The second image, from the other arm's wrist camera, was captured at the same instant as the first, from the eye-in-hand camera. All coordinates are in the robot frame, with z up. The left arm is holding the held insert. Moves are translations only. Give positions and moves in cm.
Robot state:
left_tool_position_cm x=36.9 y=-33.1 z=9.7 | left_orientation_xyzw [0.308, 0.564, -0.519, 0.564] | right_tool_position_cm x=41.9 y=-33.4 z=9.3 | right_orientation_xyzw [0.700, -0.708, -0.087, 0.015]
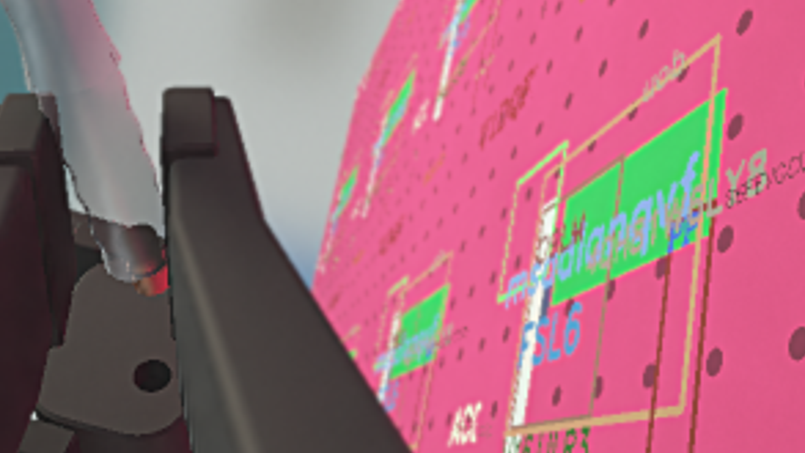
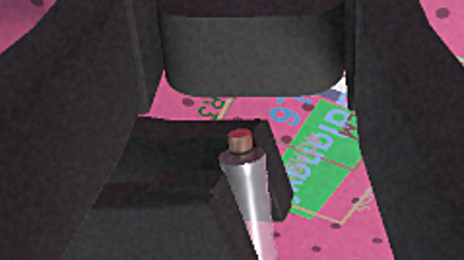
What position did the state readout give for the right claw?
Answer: x=41.9 y=-33.4 z=9.3
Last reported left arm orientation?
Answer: [0.308, 0.564, -0.519, 0.564]
